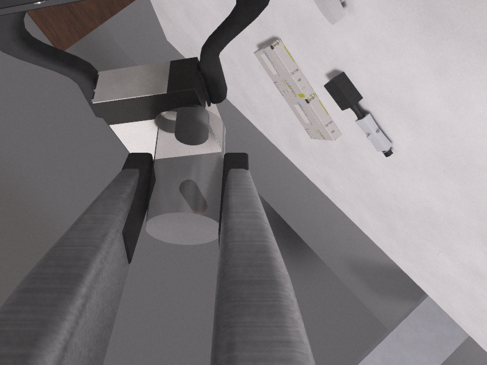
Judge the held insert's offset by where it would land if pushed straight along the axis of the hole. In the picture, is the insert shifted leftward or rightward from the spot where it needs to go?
It's shifted rightward.
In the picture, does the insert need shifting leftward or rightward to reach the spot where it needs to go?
It needs shifting leftward.
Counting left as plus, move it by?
7 mm
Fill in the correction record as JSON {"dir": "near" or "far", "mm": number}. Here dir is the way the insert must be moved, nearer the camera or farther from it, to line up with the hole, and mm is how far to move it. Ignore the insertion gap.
{"dir": "far", "mm": 9}
